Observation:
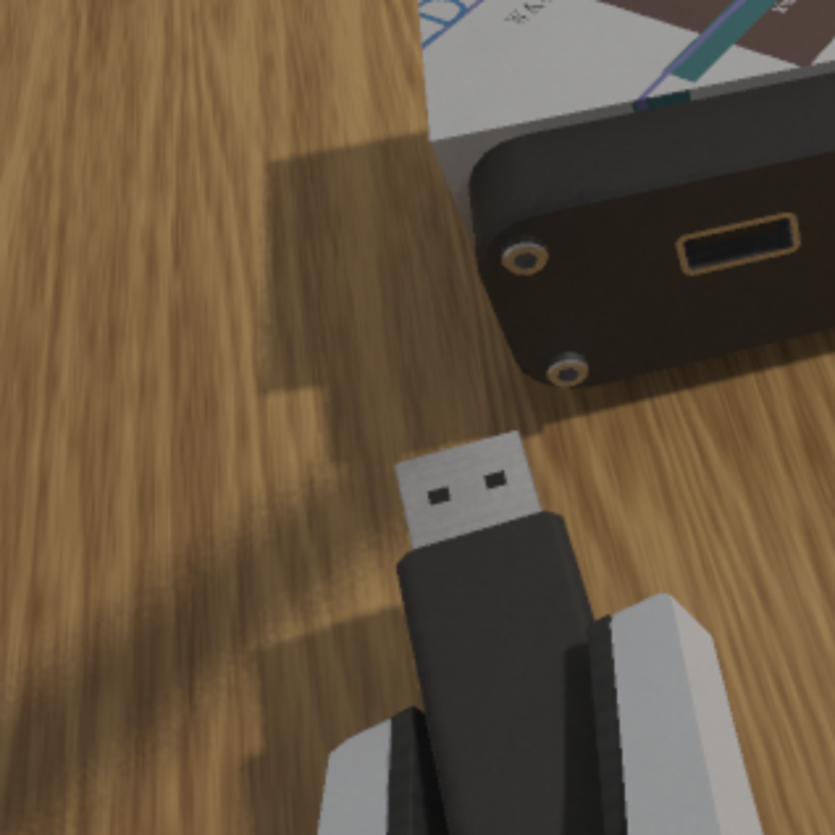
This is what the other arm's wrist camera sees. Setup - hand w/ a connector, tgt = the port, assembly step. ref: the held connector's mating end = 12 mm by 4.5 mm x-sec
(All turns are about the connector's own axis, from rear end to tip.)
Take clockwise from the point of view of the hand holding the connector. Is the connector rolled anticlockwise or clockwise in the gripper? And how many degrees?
24 deg clockwise
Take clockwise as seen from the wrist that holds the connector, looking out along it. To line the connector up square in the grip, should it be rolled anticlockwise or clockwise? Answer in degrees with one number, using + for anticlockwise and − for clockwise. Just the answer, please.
24
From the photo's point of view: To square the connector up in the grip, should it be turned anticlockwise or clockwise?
anticlockwise
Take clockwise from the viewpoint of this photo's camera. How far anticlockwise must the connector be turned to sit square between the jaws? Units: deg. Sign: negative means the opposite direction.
24
